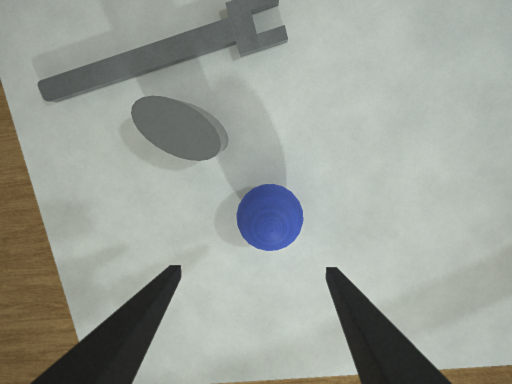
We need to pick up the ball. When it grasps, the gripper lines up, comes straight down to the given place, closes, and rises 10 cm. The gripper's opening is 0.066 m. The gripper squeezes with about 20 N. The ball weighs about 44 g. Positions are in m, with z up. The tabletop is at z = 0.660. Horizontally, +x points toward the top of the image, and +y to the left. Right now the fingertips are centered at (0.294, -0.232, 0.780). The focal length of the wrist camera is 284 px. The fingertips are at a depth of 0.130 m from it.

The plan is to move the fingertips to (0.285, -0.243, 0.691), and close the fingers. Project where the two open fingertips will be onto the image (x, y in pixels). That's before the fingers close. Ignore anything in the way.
(228, 222) and (314, 222)

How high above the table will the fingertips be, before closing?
0.031 m

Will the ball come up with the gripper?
Yes.

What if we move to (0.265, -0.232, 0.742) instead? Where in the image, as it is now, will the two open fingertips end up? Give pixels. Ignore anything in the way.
(201, 282) and (309, 283)

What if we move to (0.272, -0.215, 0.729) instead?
(179, 260) and (280, 261)

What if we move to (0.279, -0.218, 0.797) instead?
(138, 324) and (297, 327)

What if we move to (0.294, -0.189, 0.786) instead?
(80, 275) and (228, 278)
